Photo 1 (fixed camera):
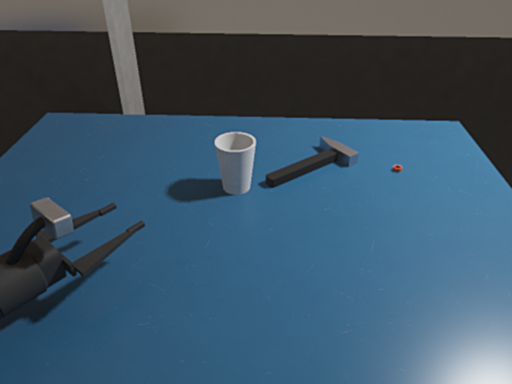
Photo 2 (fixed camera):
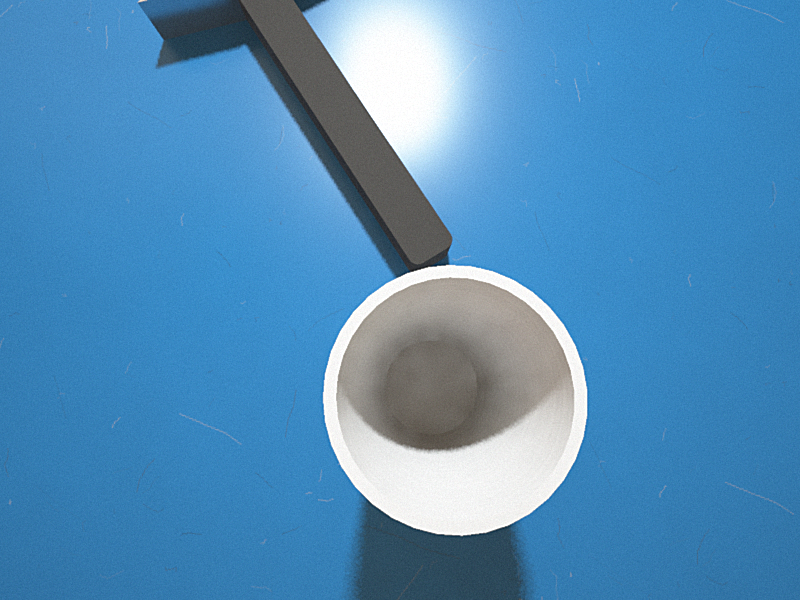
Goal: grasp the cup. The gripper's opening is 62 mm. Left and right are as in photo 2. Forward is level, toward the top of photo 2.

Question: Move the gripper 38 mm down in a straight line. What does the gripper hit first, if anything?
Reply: The table
